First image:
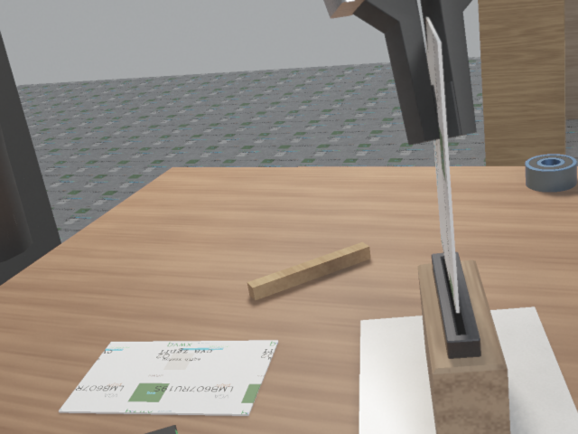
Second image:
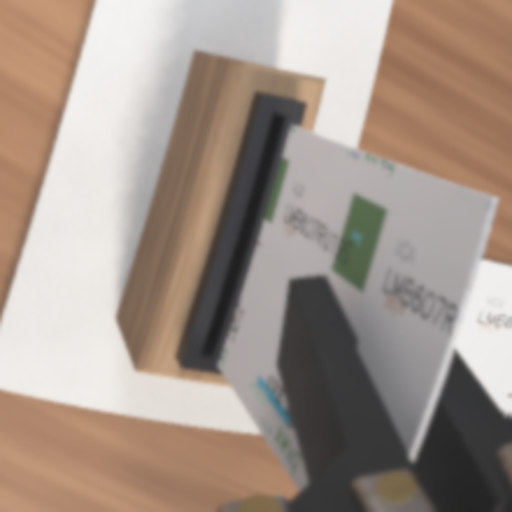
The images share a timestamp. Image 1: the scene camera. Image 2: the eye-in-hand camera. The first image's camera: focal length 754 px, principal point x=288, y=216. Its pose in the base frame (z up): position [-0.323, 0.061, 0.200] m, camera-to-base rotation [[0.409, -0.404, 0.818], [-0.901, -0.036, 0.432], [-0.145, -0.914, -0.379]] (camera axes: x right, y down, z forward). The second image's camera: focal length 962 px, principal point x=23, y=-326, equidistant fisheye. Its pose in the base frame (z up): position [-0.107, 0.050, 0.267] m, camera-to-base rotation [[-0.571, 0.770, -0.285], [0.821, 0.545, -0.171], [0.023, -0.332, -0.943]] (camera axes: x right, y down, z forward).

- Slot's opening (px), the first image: x=453, y=291
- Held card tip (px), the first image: x=449, y=273
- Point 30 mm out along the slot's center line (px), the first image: x=447, y=213
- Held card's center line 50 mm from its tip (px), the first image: x=439, y=137
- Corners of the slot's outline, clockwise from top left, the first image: x=442, y=257, x=448, y=256, x=466, y=333, x=458, y=334
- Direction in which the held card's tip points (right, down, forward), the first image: [0.14, 0.91, 0.38]
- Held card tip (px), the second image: x=257, y=248
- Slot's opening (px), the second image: x=245, y=239
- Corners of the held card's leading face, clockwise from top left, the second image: x=289, y=131, x=293, y=131, x=223, y=360, x=219, y=359
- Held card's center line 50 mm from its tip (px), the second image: x=338, y=321
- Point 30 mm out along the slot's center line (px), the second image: x=285, y=276
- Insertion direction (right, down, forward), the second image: [-0.02, 0.33, 0.94]
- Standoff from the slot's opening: 7.1 mm
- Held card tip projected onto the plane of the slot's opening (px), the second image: x=248, y=241
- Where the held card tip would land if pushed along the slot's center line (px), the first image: x=450, y=291
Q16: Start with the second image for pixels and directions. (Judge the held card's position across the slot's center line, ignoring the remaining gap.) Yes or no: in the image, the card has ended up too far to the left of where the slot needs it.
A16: No
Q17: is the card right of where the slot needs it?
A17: yes
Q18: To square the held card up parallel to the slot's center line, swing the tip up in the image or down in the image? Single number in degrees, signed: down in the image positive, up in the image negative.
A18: 0
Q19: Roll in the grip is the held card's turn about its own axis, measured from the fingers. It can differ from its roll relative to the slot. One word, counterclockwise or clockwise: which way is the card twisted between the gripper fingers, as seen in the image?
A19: clockwise
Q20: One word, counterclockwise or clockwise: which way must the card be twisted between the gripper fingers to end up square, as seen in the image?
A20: counterclockwise
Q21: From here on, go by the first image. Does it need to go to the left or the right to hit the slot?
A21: right
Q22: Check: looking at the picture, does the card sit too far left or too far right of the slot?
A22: Too far left
